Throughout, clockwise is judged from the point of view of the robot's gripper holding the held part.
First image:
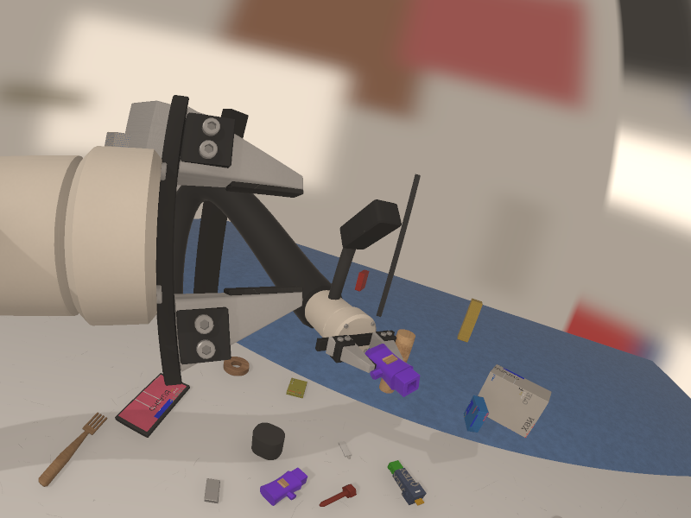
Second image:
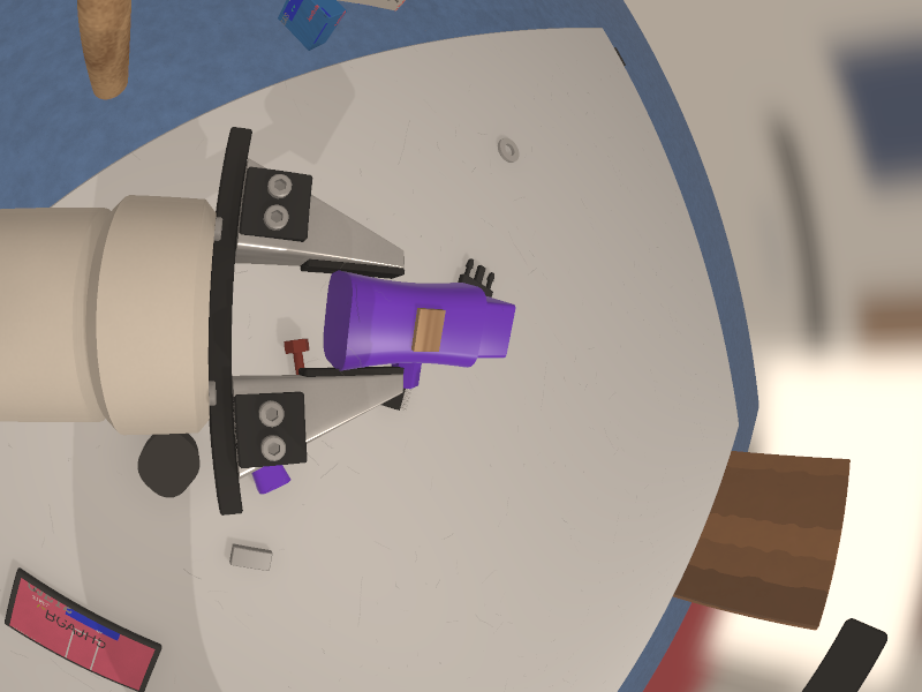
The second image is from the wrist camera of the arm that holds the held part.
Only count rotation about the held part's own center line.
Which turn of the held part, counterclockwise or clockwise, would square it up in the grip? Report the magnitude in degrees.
16 degrees counterclockwise

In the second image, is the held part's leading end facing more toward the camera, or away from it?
away
